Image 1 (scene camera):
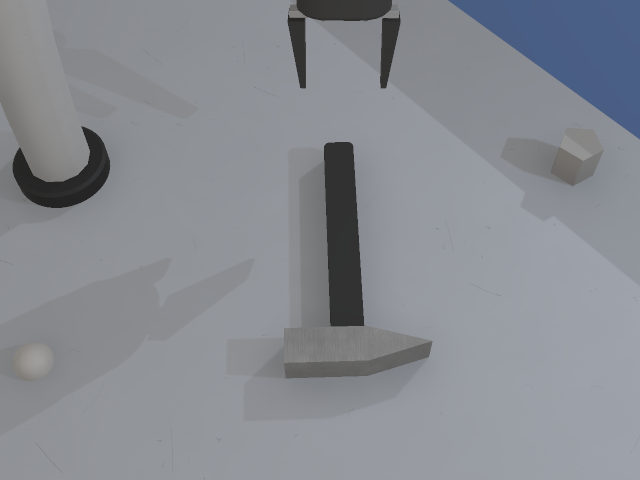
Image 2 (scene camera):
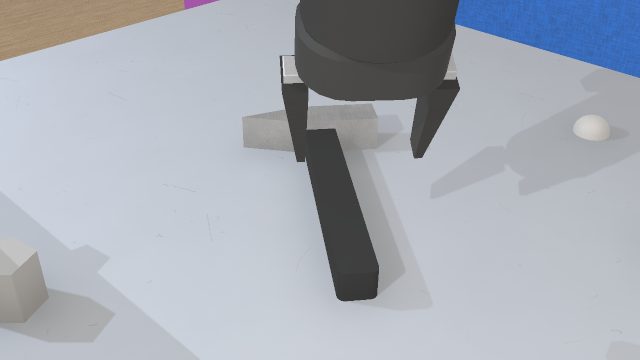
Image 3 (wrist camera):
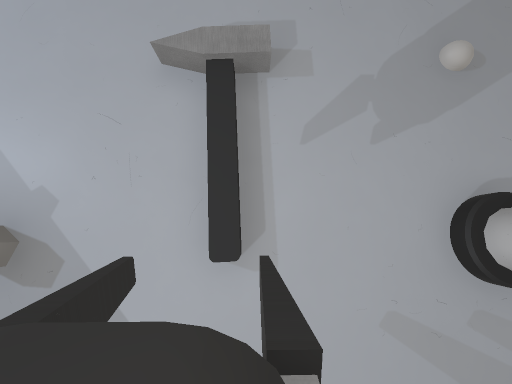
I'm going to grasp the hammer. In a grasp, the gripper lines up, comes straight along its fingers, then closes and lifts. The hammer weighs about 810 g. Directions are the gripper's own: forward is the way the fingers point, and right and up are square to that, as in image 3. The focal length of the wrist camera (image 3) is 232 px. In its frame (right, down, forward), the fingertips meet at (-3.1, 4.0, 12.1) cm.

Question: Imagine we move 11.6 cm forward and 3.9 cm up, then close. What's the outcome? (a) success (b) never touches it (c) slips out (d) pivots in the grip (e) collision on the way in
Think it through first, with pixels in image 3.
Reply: Open fingertips: (190, 172) and (256, 171)
Their height above the table: 1.5 cm
Way in: clear.
The fingers overlap it by 1.2 cm from their tips.
Width at the pads: 2.8 cm
Once gripped, the pads press on it head-on.
Weight: about 810 g
Center of mass: (224, 61)
That's more twist than the pads can resist.
Answer: d
